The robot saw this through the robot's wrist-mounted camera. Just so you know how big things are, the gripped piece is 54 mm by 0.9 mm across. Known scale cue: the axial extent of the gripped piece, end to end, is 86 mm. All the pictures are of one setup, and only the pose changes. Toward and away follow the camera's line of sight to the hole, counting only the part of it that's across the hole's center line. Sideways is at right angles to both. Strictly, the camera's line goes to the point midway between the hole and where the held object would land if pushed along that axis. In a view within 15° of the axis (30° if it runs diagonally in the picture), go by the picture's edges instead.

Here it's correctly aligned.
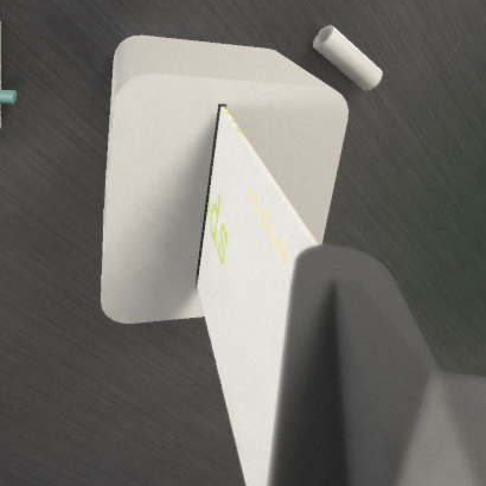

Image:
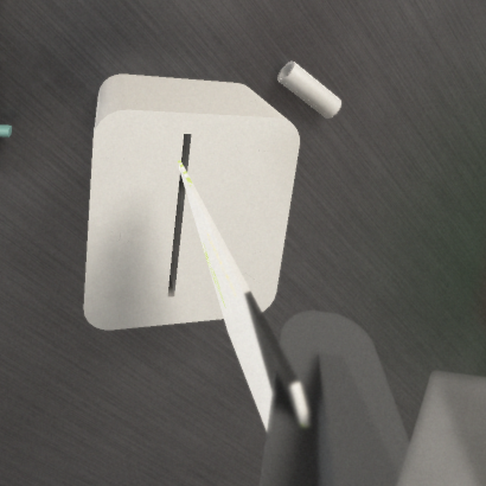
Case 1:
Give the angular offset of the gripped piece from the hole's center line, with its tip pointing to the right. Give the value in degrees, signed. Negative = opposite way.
-2

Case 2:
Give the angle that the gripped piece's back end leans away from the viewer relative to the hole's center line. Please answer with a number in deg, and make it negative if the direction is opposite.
-6

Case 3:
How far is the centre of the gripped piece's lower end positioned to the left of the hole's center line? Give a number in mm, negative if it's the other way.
-4.5

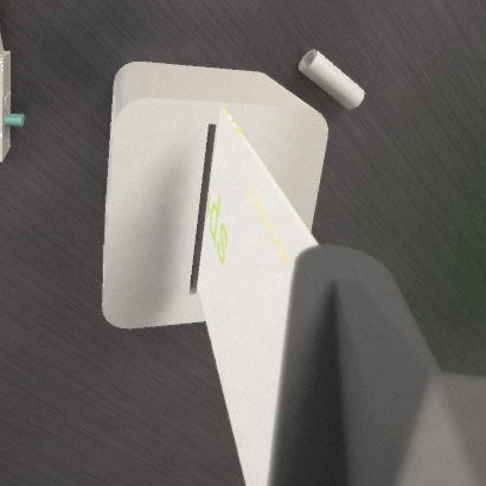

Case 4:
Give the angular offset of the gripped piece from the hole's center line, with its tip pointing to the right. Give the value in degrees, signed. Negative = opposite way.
1

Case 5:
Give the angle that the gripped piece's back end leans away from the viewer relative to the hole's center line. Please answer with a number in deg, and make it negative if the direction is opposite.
2

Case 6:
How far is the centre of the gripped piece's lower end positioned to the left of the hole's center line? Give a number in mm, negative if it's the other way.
-3.2

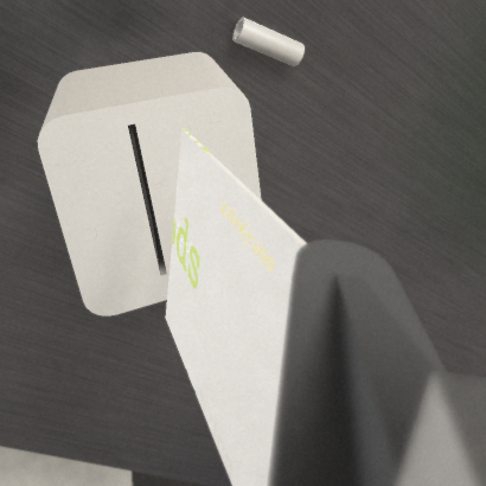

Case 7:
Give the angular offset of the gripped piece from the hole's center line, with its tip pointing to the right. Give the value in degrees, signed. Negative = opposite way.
-9

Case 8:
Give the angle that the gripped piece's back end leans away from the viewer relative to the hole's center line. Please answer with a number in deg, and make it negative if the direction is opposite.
-3

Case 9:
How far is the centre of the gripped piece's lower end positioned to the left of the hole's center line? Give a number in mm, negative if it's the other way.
-6.1

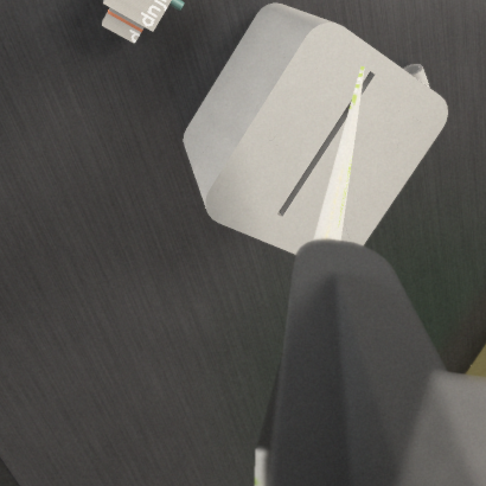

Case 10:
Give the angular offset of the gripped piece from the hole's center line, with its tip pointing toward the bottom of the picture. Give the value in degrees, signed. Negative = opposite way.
-29

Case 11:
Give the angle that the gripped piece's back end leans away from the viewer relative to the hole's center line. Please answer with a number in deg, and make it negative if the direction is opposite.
-17

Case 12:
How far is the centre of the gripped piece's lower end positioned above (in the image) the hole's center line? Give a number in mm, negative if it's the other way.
2.0

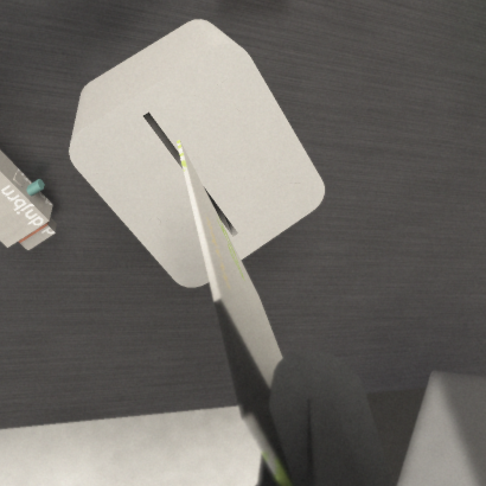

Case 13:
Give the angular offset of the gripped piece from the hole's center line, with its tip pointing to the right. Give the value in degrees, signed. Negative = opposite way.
1

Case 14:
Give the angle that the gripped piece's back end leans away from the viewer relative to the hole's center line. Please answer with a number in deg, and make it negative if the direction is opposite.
-5

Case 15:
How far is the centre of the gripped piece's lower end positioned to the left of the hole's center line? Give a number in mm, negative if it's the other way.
-2.7

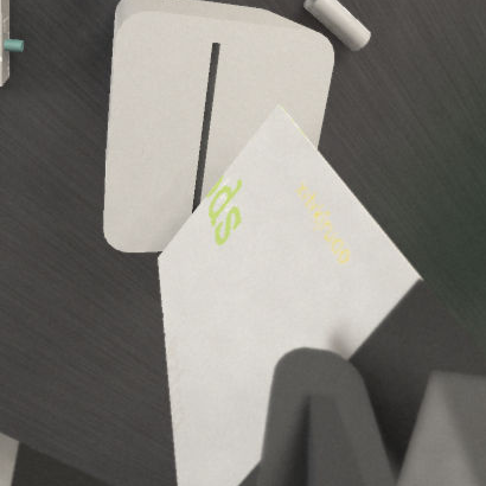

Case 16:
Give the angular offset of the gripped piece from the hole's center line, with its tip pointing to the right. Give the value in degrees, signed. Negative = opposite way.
3

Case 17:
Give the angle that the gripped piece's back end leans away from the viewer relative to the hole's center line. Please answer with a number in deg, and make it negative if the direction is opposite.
2

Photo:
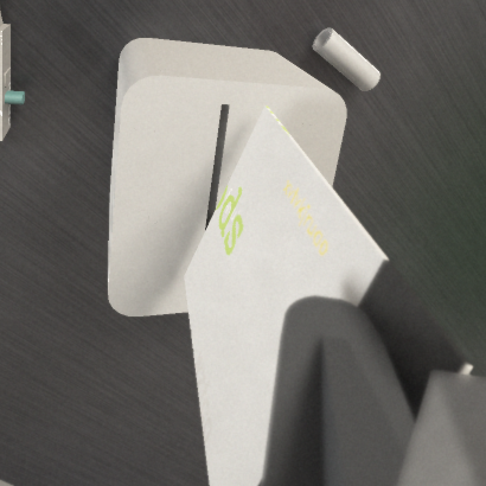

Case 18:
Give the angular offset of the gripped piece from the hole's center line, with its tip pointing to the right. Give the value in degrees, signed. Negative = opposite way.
3

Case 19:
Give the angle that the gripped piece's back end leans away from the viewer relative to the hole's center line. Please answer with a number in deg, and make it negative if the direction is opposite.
-1

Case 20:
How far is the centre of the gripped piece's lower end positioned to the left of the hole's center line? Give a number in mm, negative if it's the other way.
-3.3
